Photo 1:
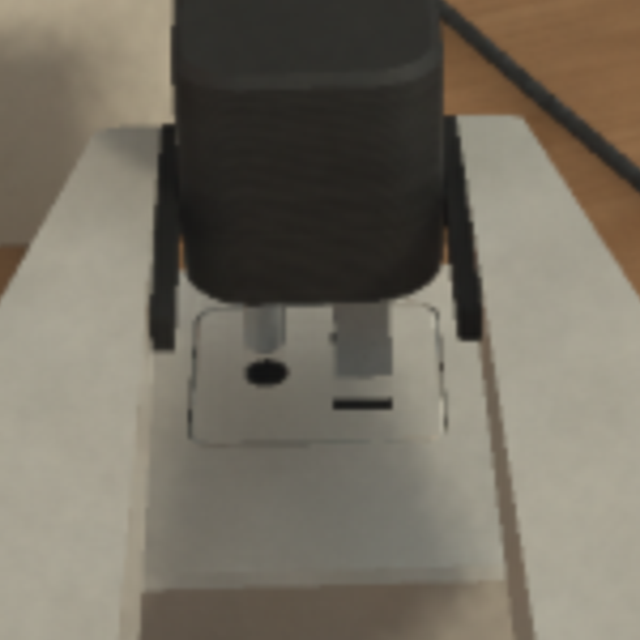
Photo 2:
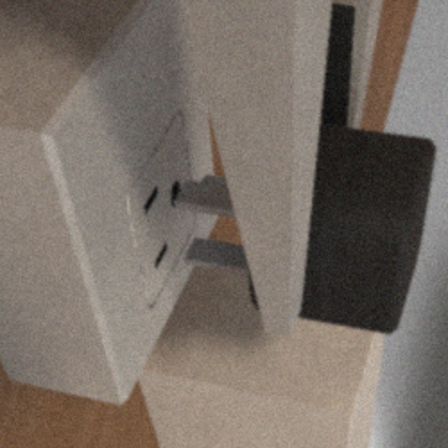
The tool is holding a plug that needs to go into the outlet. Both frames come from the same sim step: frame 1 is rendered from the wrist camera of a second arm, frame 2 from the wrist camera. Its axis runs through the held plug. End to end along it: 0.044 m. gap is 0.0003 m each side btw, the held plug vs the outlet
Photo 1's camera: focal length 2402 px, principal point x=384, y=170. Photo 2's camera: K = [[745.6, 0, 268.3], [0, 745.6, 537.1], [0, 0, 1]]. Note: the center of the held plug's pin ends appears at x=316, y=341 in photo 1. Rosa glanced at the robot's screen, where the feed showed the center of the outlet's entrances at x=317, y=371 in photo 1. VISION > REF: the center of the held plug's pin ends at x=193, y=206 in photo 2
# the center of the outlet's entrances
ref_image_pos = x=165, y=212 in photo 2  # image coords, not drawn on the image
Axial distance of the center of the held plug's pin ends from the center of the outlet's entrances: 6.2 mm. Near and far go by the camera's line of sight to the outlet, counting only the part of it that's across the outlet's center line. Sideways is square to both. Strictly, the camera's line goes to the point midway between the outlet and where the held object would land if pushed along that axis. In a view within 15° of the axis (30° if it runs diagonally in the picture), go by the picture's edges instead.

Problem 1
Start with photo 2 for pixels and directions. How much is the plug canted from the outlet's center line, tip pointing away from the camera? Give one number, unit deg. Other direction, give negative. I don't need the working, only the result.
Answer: 1
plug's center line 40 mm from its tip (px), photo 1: x=306, y=38
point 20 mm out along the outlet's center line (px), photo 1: x=312, y=228
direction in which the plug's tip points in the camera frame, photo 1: [0.01, 0.84, 0.55]
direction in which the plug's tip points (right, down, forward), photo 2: [-0.96, -0.23, 0.18]
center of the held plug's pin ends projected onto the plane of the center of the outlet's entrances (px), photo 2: x=163, y=200
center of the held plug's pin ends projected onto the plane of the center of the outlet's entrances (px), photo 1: x=318, y=385
